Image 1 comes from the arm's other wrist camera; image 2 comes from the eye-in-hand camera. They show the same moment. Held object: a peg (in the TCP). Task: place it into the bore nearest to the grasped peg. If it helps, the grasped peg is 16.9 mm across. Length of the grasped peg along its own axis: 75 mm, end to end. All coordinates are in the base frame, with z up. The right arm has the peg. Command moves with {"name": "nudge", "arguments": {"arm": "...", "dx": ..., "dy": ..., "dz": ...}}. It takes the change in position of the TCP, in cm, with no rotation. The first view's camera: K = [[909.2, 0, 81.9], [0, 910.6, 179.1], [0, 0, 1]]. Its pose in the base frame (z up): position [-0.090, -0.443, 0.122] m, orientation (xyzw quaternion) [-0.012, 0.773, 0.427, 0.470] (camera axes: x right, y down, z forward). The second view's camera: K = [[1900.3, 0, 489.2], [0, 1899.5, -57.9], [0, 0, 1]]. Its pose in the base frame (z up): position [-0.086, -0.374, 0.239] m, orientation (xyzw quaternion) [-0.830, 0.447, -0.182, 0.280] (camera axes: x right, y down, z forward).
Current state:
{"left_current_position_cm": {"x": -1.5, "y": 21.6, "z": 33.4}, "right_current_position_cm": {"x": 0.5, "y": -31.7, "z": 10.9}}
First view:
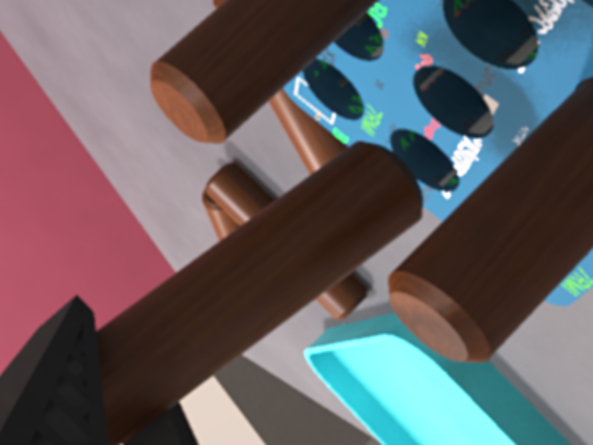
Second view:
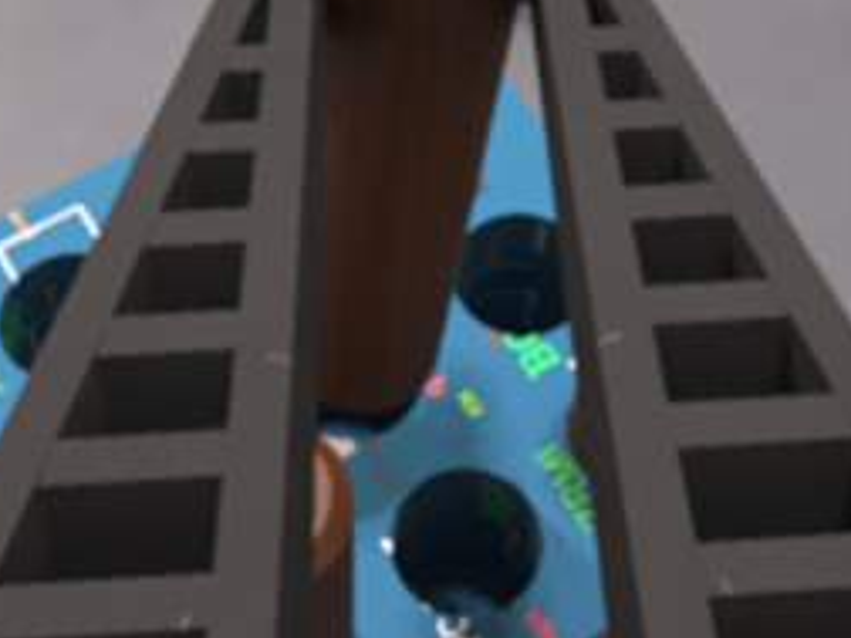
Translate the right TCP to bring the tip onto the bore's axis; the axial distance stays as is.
{"name": "nudge", "arguments": {"arm": "right", "dx": 0.6, "dy": 0.6, "dz": 0.0}}
